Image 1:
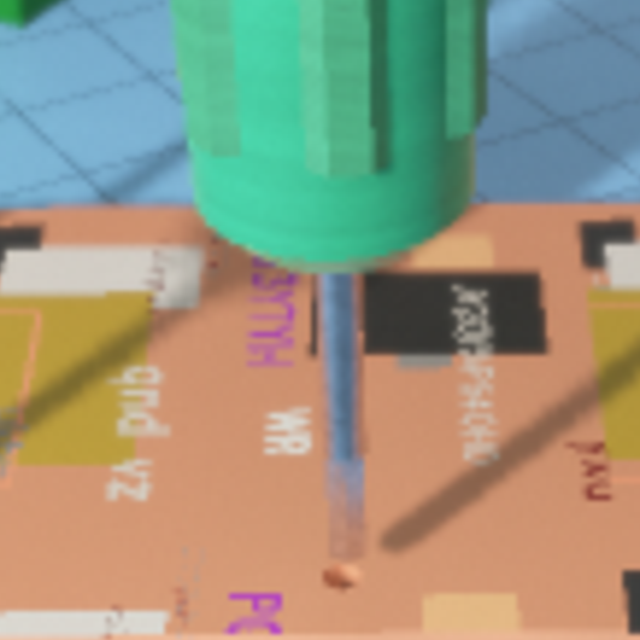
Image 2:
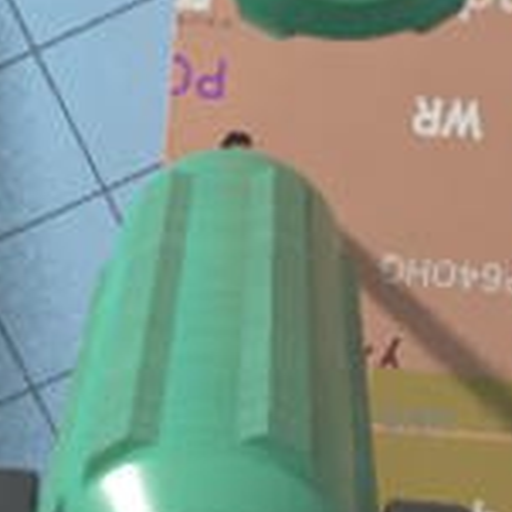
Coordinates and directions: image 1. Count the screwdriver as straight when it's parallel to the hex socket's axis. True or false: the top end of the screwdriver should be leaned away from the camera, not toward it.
True

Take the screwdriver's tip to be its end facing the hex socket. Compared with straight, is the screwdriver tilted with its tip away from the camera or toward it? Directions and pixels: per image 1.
It's tilted with its tip away from the camera.
